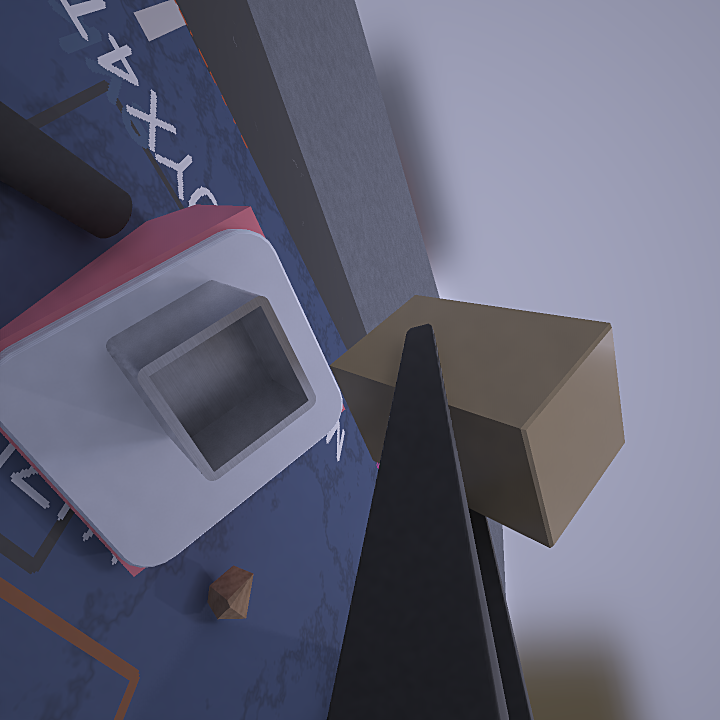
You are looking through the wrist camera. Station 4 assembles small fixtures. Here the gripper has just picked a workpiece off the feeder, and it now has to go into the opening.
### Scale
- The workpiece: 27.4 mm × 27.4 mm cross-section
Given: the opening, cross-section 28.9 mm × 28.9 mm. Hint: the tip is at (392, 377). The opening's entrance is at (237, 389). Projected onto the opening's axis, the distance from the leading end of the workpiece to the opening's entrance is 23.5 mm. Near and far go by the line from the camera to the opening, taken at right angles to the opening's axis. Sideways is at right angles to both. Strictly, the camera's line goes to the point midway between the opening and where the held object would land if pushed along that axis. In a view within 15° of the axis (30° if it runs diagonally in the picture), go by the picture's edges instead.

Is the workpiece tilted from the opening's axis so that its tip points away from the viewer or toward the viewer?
Toward
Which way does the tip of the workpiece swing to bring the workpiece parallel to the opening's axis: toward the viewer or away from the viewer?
Away
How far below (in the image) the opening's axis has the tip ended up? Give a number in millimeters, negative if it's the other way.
-19.0
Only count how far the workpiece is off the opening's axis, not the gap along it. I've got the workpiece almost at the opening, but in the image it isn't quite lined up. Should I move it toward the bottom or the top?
bottom
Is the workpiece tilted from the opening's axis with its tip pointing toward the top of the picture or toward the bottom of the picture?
Down
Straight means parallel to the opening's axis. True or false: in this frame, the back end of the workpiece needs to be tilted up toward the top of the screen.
False
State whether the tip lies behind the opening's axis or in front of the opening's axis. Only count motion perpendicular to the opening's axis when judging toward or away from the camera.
Behind
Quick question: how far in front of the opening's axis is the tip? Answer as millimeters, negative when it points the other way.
-20.3
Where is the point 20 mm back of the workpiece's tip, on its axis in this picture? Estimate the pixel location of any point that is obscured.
(462, 399)
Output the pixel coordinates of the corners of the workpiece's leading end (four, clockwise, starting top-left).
(330, 365), (412, 297), (442, 387), (372, 456)
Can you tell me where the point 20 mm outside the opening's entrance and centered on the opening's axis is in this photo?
(277, 417)
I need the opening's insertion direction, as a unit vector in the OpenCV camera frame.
[-0.59, -0.23, 0.77]
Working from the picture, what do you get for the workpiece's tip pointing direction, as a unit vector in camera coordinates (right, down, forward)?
[-0.66, -0.19, 0.73]
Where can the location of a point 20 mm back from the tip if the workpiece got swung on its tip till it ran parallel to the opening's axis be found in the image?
(456, 404)
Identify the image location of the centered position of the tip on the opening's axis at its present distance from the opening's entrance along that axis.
(285, 422)
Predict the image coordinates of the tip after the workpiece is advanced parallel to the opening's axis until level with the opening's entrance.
(335, 353)
